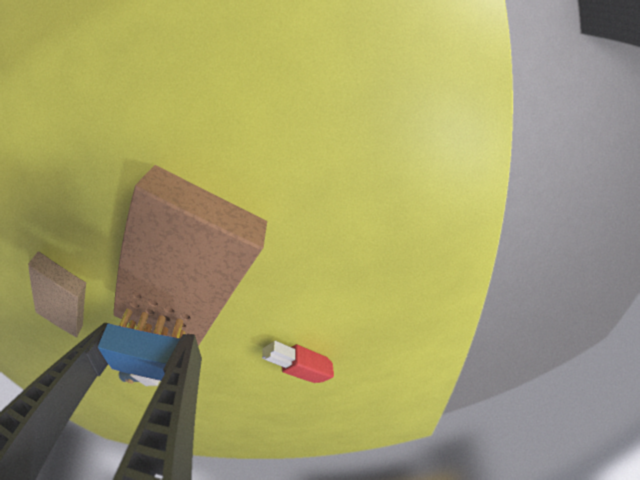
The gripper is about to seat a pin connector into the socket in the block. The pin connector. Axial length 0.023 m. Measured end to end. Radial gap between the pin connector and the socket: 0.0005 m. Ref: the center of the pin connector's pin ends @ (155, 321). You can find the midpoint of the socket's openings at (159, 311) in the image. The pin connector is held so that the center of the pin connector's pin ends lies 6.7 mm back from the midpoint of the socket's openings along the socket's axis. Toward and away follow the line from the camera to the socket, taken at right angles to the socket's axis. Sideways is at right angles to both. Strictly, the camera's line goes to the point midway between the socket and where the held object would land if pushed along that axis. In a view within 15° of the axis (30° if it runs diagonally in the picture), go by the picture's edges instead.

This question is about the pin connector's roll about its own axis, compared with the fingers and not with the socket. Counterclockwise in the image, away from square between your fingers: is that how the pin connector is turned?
No

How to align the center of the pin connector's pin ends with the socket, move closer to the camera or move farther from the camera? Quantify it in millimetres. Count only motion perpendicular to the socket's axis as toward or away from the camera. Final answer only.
1 mm farther

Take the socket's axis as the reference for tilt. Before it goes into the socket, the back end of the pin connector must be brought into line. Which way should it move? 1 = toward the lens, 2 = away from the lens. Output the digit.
2

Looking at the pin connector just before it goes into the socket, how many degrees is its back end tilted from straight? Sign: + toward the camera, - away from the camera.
+2°

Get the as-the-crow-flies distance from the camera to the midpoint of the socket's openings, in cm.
13.5 cm

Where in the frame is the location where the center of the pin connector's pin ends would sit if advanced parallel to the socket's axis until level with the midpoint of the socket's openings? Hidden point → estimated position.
(159, 309)

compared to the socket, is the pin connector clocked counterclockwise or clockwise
counterclockwise

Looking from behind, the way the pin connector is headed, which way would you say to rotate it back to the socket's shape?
Clockwise.

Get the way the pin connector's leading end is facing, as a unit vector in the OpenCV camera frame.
[-0.10, -0.59, 0.80]

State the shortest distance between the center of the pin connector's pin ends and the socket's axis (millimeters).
1
